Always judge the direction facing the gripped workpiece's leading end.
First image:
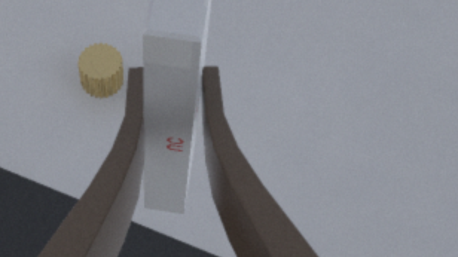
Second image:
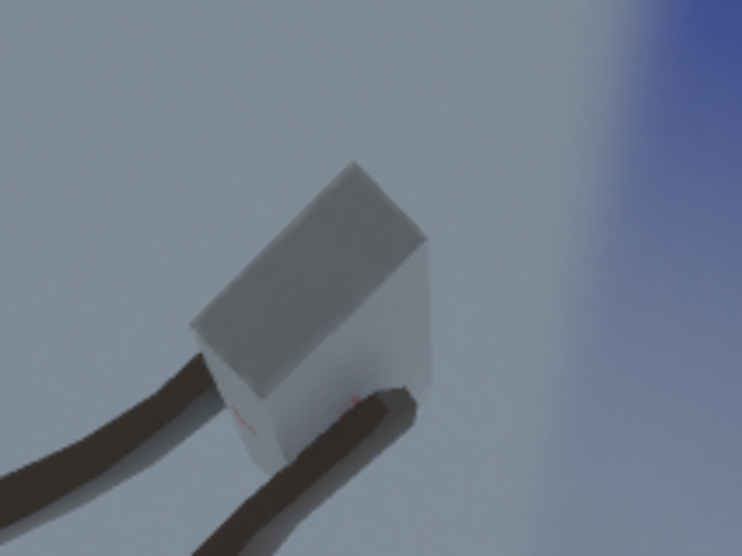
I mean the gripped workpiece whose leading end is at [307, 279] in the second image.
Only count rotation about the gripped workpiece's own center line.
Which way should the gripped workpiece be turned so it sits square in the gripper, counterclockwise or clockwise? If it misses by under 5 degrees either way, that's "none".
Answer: clockwise
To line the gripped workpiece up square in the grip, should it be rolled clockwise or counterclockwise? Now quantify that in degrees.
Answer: 9 degrees clockwise
